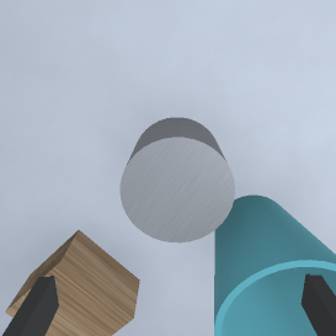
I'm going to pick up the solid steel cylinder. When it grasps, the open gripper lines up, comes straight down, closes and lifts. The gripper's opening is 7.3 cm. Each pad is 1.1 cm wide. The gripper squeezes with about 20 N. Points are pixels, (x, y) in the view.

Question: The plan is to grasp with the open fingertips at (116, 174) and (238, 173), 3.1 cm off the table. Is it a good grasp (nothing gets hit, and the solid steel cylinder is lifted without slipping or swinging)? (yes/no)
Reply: yes
